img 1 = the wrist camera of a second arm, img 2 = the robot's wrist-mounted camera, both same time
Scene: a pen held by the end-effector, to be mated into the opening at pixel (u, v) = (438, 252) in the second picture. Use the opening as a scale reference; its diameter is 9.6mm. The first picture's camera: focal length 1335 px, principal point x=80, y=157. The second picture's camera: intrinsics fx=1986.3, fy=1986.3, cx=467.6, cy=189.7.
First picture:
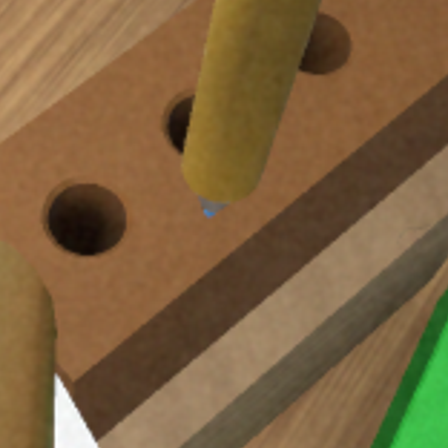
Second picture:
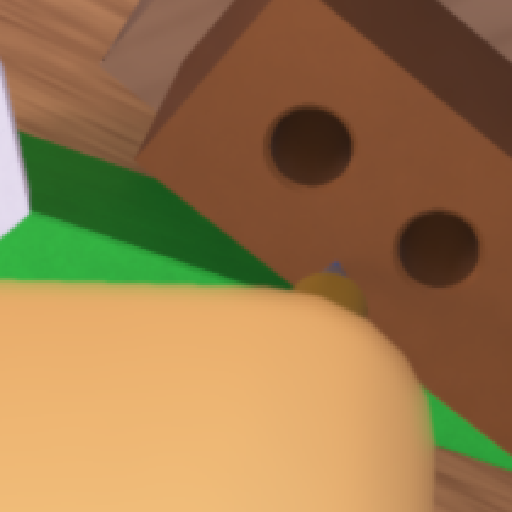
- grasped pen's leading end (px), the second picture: x=336, y=265
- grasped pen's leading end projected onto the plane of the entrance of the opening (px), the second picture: x=336, y=265
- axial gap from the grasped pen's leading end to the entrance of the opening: 0.2 mm
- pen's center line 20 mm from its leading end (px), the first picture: x=229, y=138
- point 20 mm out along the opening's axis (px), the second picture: x=435, y=322
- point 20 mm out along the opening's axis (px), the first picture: x=226, y=40
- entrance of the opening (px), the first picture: x=206, y=124

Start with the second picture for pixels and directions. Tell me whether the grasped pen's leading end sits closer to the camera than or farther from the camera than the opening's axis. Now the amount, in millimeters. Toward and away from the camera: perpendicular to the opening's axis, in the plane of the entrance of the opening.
3.0 mm farther

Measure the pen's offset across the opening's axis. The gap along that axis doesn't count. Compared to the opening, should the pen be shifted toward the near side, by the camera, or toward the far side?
Toward the near side, 3.0 mm.

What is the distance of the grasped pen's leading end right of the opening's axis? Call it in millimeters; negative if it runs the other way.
-11.8

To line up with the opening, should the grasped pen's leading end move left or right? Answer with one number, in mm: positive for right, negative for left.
11.8
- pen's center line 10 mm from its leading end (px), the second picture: x=329, y=298
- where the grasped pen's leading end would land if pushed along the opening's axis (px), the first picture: x=208, y=214
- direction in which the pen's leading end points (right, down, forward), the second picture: [0.02, -0.34, 0.94]
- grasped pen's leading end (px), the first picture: x=209, y=213

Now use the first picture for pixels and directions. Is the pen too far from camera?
No

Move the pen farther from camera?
Yes
